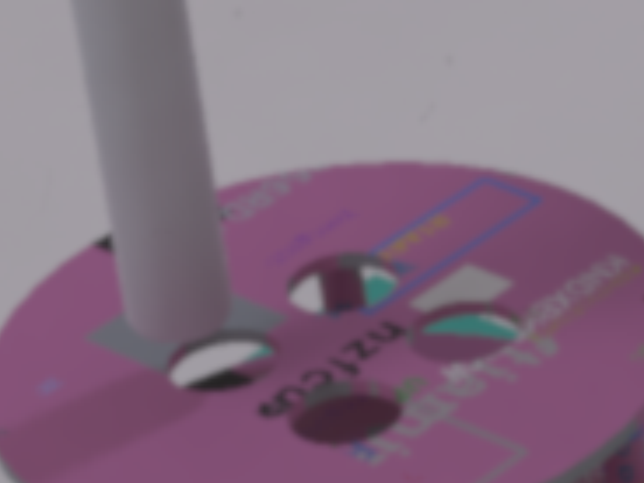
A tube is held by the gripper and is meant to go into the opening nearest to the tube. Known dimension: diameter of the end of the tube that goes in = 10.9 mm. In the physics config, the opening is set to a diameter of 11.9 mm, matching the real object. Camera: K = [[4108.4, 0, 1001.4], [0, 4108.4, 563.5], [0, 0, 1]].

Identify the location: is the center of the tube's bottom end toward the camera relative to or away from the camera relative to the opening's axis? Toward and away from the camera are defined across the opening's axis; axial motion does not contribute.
Toward
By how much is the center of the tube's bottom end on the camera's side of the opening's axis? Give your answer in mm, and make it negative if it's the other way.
3.0
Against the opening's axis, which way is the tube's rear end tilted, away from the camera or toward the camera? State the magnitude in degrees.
Toward, 2 degrees
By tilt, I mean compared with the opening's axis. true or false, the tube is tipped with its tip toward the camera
false
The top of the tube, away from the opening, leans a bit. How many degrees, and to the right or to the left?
2° to the right
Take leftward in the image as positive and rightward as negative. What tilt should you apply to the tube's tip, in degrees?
-2°
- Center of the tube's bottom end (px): (181, 315)
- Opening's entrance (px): (224, 359)
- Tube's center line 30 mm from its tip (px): (138, 62)
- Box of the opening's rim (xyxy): [167, 328, 281, 392]
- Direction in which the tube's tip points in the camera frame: [0.01, 0.78, 0.62]
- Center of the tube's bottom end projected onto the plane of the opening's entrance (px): (194, 381)
